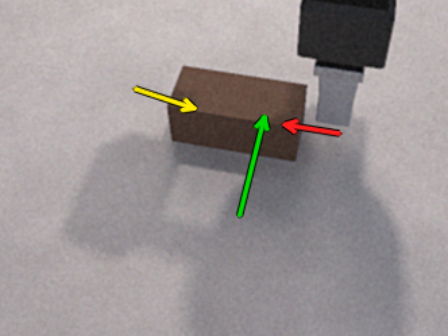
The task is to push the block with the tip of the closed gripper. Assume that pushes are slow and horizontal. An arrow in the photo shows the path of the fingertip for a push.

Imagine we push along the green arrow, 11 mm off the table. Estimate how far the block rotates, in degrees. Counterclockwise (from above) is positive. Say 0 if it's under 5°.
37
